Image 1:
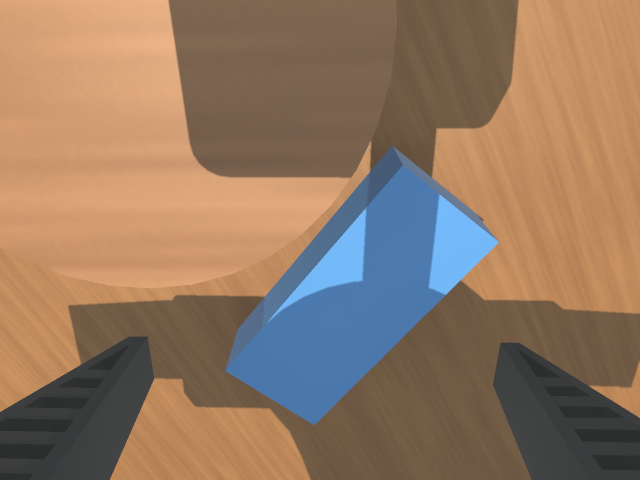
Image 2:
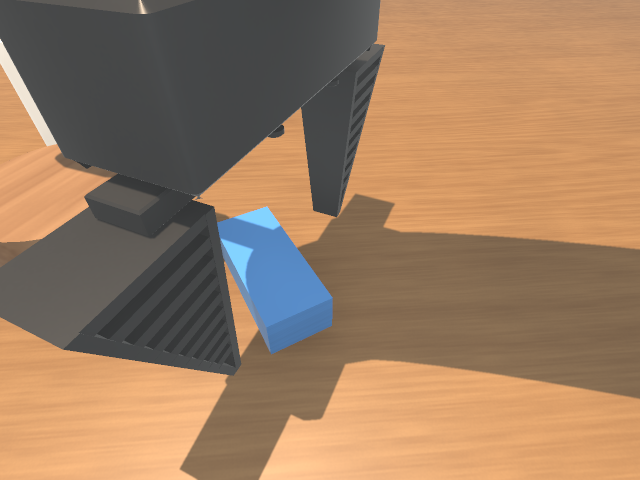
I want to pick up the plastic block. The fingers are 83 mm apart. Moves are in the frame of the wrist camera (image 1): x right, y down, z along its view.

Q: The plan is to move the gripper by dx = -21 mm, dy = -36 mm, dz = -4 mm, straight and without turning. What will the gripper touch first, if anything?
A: The plastic block
